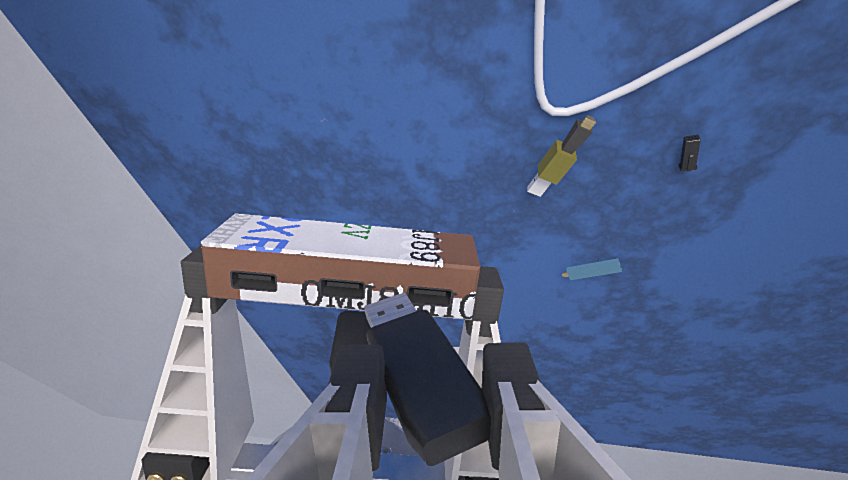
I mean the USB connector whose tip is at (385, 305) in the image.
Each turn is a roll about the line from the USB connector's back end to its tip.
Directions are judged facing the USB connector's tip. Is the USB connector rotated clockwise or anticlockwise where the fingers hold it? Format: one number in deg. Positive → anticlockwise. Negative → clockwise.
-7
